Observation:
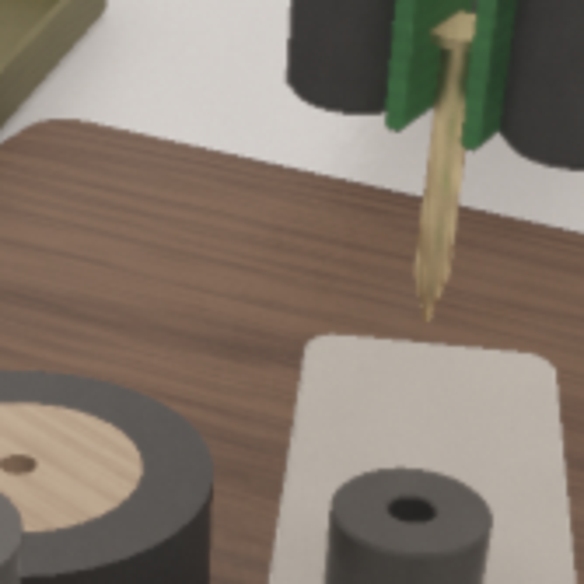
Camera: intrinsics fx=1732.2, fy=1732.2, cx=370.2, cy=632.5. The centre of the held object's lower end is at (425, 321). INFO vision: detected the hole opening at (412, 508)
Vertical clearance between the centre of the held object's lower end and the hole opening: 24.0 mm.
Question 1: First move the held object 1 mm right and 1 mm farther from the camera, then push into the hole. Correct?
Yes. It's already straight, so go ahead.

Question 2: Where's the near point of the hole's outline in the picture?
(410, 521)

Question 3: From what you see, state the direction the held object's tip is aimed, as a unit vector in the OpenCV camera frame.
[-0.10, 0.79, 0.60]

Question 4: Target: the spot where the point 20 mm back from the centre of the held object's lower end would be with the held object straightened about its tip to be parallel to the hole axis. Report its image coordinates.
(446, 138)

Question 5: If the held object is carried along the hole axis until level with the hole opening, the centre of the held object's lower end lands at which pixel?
(403, 511)

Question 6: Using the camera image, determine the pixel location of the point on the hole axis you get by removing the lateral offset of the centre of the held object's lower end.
(434, 319)
